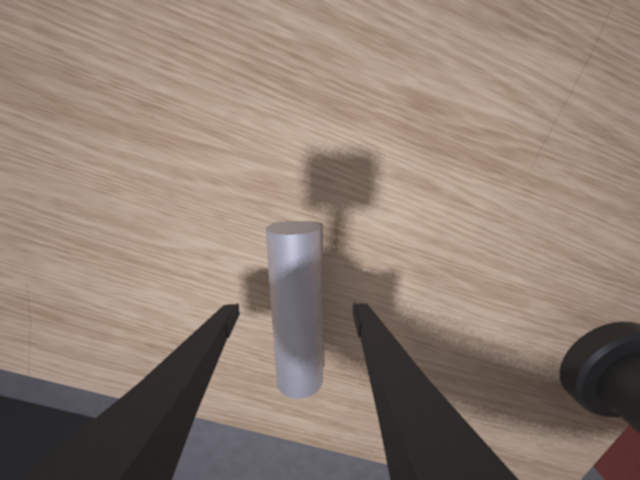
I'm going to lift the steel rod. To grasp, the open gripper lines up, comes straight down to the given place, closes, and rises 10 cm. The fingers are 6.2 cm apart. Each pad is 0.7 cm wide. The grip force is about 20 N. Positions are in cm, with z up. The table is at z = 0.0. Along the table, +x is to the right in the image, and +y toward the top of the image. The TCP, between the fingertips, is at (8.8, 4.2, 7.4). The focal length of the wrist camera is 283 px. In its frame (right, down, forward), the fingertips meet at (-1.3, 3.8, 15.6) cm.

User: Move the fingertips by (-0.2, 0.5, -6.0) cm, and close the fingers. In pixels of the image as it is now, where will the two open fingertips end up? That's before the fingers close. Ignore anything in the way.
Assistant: (256, 260) and (339, 259)

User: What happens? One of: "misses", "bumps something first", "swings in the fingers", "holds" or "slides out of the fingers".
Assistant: swings in the fingers

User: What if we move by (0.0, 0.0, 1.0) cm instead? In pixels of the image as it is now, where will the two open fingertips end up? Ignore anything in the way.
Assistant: (234, 318) and (354, 317)

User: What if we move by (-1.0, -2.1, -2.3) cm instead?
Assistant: (235, 319) and (330, 318)

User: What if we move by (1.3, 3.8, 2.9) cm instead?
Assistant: (246, 264) and (395, 263)

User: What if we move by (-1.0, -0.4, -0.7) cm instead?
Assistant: (225, 308) and (333, 307)
